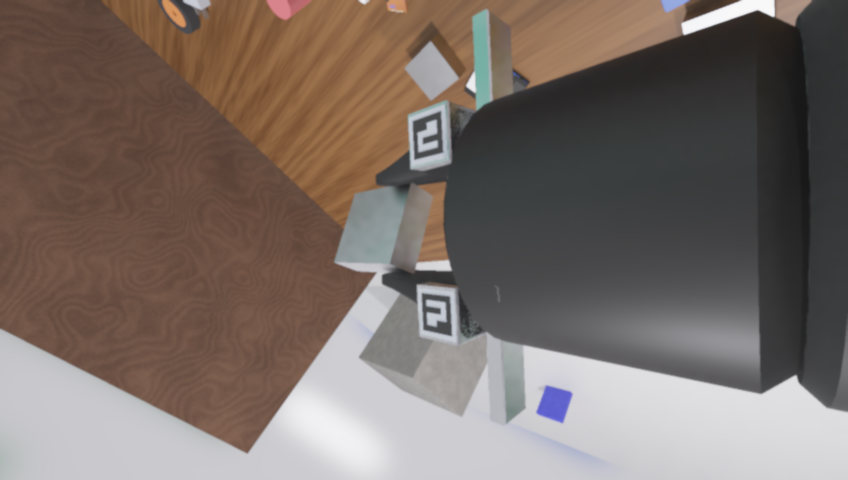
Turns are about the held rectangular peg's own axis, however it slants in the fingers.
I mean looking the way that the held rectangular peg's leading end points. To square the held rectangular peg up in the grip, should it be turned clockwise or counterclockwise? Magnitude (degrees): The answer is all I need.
counterclockwise, 24°

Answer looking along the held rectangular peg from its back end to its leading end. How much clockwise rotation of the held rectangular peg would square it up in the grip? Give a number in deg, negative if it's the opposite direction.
-24

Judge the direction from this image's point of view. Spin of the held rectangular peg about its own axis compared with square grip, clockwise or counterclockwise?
clockwise

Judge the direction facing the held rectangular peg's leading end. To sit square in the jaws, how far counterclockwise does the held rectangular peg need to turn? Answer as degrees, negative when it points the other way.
-24
